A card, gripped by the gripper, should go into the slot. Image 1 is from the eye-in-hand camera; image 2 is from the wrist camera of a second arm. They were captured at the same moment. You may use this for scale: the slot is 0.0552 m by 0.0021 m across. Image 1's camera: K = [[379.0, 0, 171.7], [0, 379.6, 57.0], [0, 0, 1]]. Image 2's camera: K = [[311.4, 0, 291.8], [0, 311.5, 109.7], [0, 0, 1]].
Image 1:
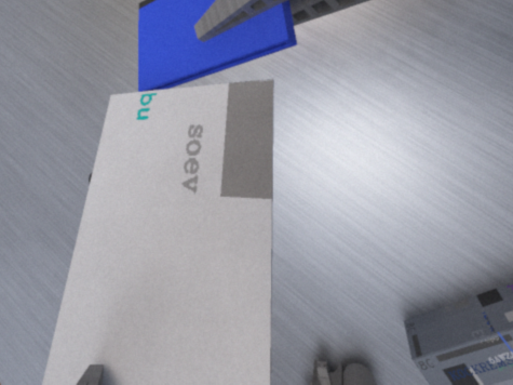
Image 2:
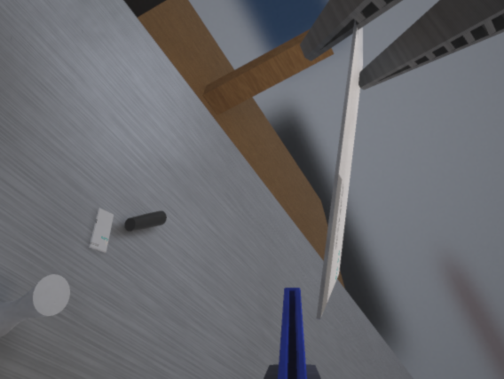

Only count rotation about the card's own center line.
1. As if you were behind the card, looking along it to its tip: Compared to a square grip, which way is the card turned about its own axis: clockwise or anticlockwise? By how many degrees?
28° anticlockwise
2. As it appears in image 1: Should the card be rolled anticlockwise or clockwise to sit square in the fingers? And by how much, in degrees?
28° clockwise
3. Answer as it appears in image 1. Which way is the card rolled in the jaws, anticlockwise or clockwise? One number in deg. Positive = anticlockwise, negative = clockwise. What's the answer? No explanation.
28
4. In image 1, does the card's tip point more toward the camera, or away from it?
away
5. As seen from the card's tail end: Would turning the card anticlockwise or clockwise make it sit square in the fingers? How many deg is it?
28° clockwise
